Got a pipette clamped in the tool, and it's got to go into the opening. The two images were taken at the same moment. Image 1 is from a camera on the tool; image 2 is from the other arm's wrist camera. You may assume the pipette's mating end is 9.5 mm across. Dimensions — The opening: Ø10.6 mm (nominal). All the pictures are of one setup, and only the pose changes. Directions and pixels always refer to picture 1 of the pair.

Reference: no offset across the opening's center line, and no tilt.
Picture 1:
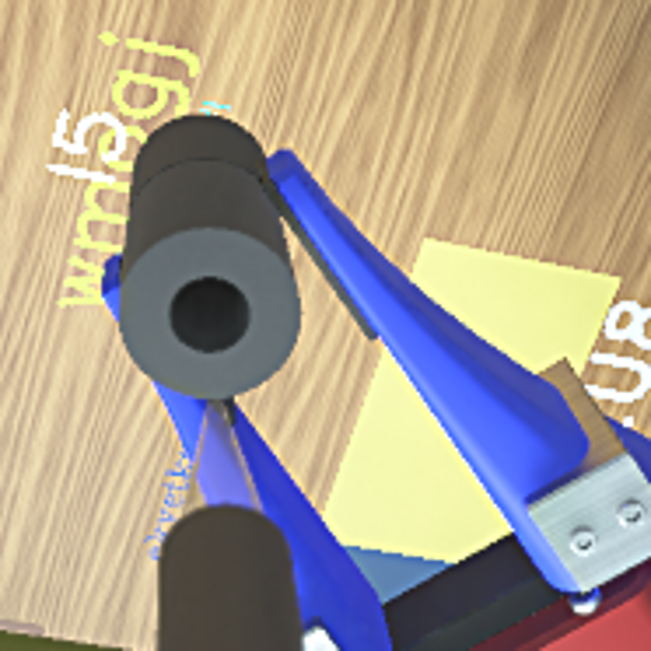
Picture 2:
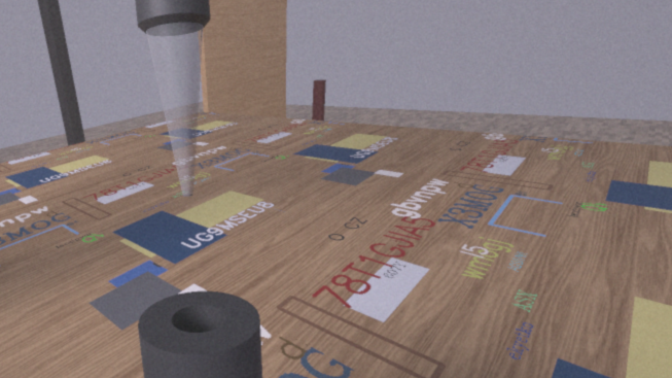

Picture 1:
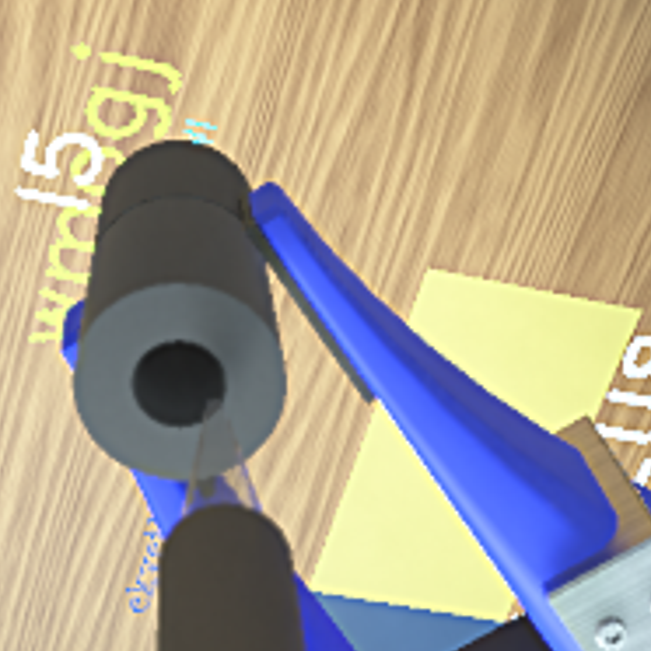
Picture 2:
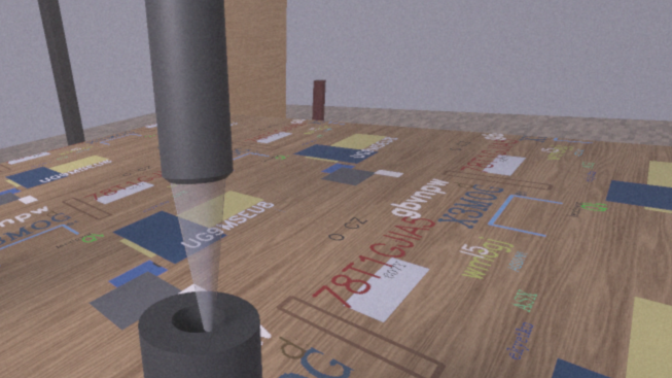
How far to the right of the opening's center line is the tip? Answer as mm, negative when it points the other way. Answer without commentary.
3.9
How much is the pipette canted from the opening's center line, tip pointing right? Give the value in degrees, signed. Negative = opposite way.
0
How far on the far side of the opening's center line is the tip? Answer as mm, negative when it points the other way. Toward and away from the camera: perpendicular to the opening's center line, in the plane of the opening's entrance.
2.8

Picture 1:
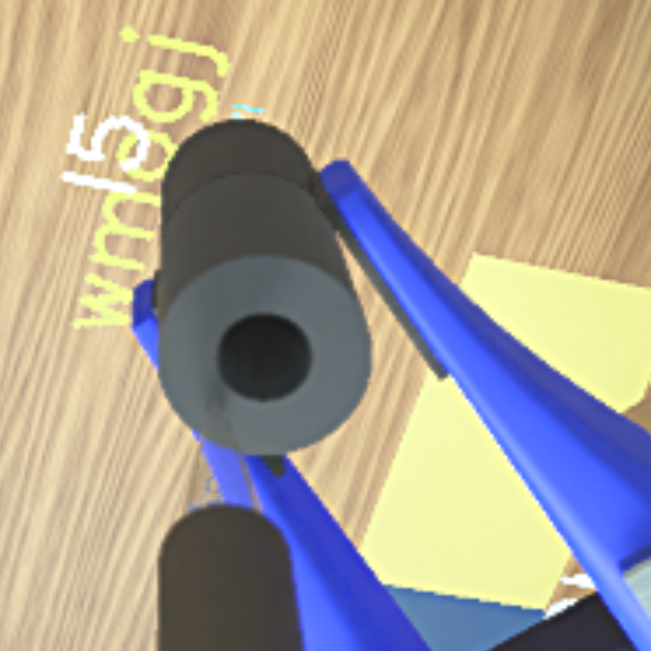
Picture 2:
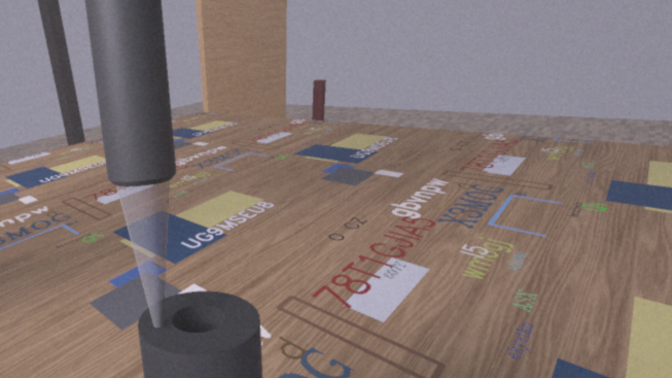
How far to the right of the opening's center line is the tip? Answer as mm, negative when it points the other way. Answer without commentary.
-6.0
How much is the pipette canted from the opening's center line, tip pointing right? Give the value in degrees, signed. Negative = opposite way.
0
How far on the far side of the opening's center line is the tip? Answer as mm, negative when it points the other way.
5.3

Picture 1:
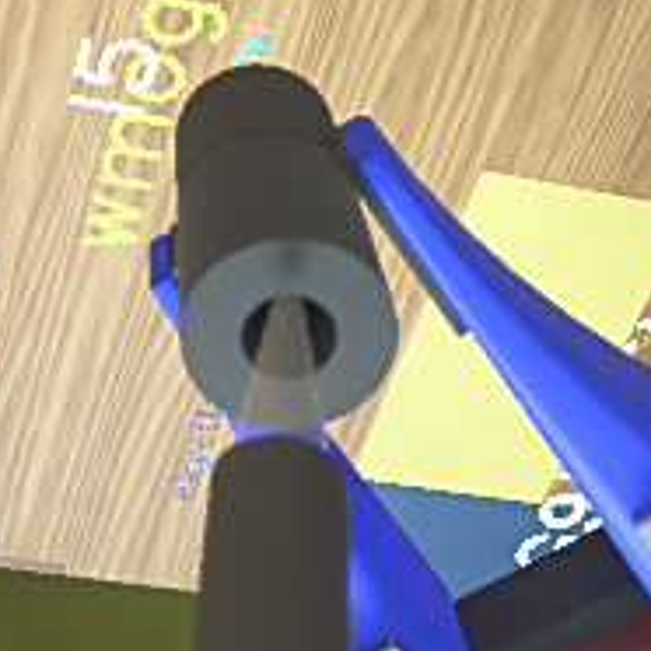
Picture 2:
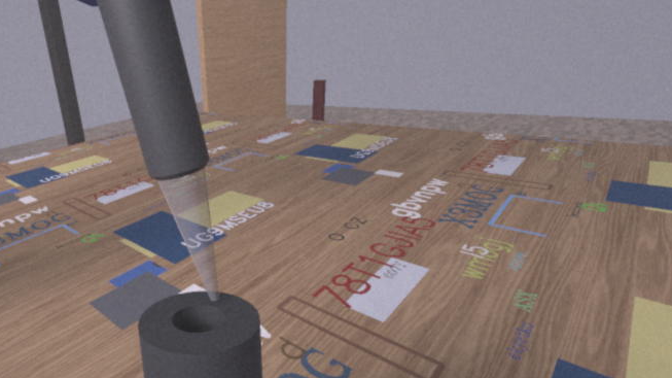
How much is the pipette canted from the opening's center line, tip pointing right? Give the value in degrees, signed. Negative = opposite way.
8
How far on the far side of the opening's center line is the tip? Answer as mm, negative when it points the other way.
-7.2
